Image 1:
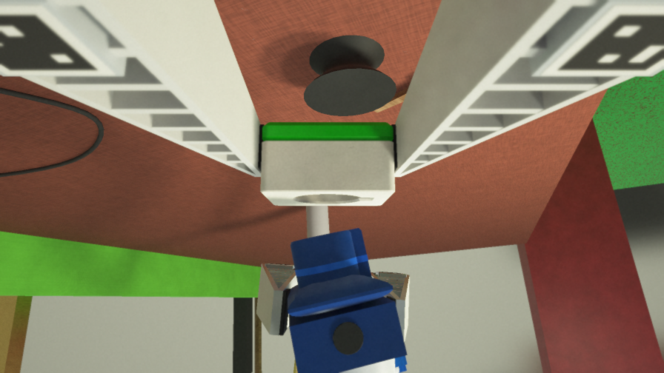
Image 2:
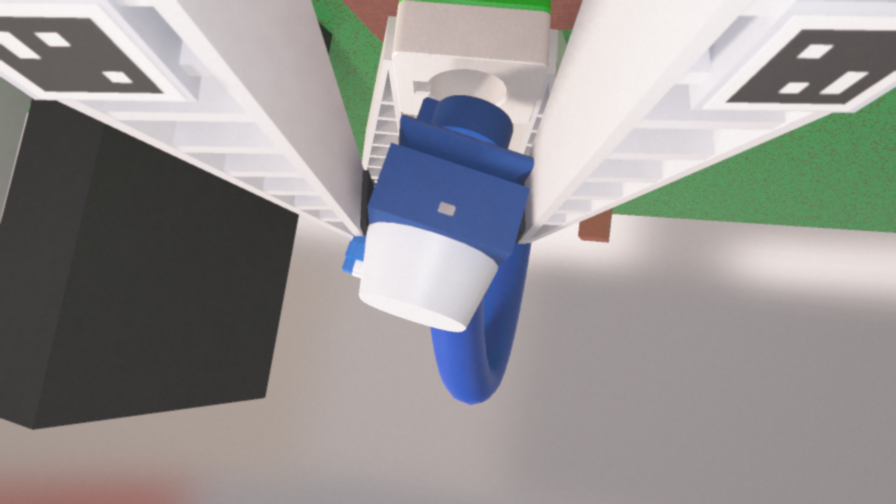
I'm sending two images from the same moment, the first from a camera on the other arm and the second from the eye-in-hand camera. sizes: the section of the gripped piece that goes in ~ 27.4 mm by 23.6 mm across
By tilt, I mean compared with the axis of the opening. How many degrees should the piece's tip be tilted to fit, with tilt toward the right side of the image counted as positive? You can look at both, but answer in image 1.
12°
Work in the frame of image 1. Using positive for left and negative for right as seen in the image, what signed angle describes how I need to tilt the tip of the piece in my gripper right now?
-12°
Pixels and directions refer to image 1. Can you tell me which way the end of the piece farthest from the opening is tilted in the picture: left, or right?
Right
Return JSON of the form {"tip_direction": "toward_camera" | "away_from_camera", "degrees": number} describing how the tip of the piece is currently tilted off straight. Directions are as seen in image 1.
{"tip_direction": "toward_camera", "degrees": 2}
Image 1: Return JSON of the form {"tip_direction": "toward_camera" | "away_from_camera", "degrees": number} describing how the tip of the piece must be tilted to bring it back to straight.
{"tip_direction": "away_from_camera", "degrees": 2}
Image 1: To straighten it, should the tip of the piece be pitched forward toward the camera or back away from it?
The tip should be pitched back away from the camera.
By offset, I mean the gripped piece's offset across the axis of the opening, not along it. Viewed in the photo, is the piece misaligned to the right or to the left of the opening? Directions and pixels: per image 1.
Left
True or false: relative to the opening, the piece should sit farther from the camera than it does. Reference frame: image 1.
False
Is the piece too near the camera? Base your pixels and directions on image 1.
No
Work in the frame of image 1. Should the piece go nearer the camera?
Yes
